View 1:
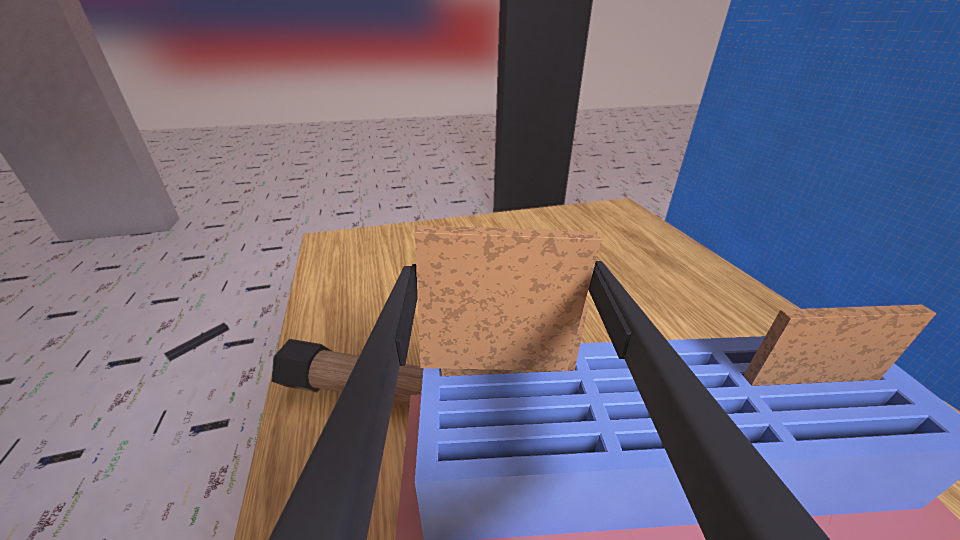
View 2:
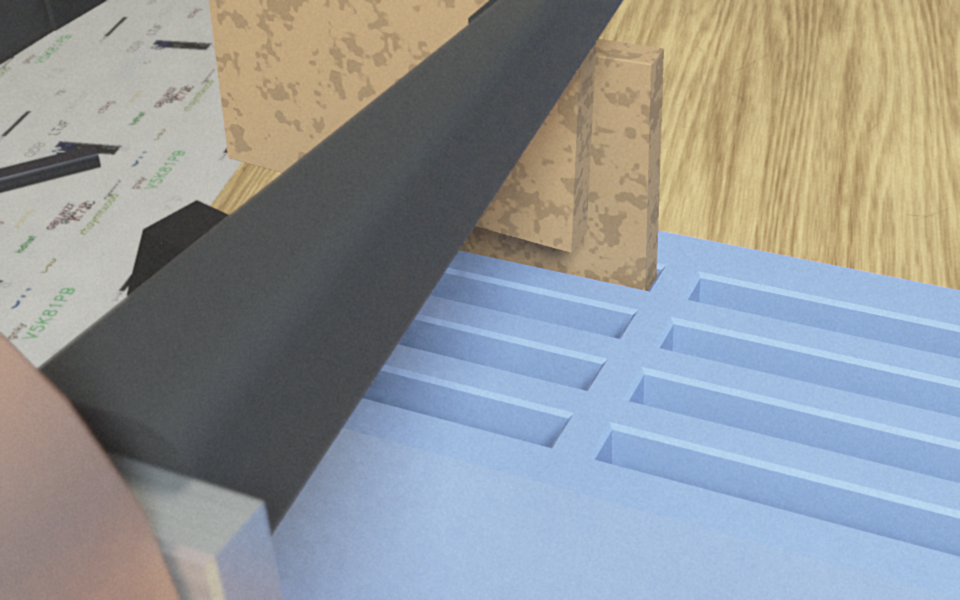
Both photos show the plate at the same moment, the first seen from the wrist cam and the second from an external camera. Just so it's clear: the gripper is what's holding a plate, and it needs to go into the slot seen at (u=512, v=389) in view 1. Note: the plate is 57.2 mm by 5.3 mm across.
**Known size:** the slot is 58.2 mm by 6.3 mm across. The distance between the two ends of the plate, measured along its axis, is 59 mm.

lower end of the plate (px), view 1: (494,364)
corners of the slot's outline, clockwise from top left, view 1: (439,387), (580,380), (584,392), (439,399)
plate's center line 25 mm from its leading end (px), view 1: (499,315)
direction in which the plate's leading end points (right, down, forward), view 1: [-0.06, 0.84, 0.54]
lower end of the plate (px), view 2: (399,195)
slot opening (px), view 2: (439,281)
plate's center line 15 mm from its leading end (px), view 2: (396,104)
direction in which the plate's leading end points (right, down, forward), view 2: [0.00, 0.81, 0.59]
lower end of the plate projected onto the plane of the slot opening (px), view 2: (405,260)
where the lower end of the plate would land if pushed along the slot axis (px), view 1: (493,384)
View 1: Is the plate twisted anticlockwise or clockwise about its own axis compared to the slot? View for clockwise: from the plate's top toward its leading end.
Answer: clockwise
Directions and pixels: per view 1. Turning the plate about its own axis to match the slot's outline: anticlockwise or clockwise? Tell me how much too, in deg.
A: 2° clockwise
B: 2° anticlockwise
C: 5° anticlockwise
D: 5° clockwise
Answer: B
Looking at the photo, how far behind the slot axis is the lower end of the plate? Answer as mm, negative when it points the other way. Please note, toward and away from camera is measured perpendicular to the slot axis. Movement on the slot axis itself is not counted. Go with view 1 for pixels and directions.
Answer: 2.1
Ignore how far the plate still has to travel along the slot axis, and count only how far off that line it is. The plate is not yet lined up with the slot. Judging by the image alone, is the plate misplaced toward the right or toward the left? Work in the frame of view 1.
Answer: Toward the left
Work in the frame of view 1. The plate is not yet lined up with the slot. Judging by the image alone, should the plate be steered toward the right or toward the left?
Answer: Toward the right
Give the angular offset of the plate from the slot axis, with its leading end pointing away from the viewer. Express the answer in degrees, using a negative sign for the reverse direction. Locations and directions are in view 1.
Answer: -1
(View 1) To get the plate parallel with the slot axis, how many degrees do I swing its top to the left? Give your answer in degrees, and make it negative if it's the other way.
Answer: 3
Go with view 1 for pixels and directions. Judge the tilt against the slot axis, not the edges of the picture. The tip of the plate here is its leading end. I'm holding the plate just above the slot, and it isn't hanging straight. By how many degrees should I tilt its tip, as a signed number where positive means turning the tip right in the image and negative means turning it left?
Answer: 3°
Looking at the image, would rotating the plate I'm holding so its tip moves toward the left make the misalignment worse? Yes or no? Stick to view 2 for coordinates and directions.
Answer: Yes
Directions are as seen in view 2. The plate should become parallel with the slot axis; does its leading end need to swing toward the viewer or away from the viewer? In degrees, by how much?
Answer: 1° toward
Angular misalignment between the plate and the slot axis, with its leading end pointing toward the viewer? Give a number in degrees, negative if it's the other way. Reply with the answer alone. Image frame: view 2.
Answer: -1
